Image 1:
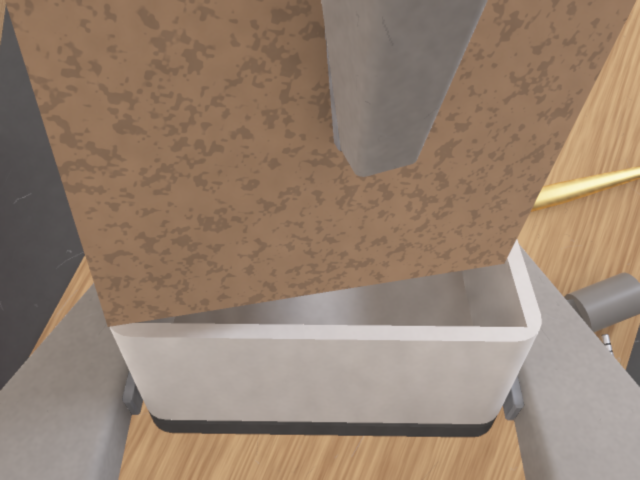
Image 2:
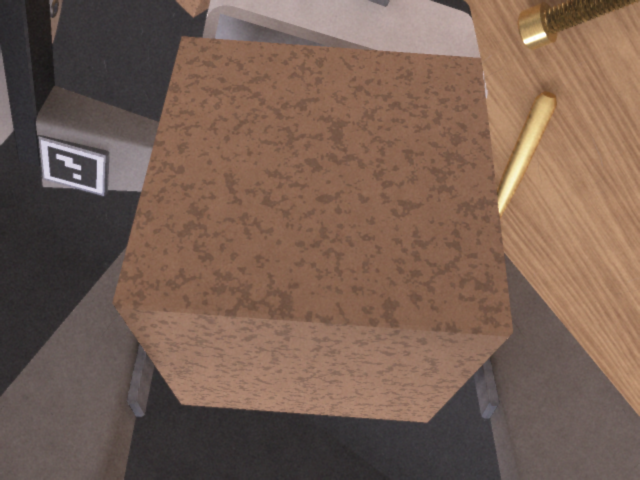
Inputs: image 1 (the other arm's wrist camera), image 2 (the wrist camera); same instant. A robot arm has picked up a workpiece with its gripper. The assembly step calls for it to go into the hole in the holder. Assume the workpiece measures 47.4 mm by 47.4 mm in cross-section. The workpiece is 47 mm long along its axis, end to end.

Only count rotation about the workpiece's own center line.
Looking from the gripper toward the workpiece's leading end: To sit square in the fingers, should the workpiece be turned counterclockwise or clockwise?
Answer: Counterclockwise
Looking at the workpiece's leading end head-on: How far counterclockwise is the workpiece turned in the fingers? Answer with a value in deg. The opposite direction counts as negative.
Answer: +2
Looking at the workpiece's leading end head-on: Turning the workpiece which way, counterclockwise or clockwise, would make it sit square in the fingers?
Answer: Clockwise
